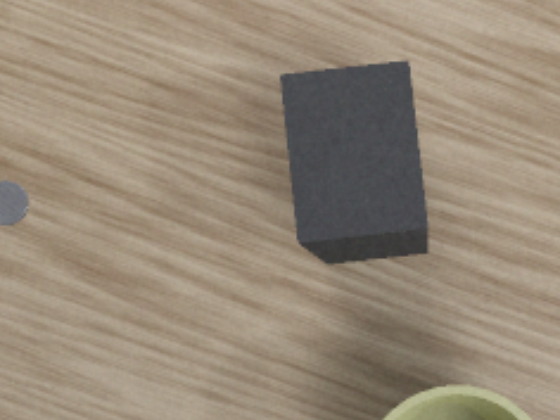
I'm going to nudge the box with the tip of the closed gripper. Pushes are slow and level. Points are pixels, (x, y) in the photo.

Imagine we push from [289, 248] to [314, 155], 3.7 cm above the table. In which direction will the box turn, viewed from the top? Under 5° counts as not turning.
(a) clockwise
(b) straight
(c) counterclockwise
a

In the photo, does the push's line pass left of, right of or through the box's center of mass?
Left of it

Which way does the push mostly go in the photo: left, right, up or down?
up
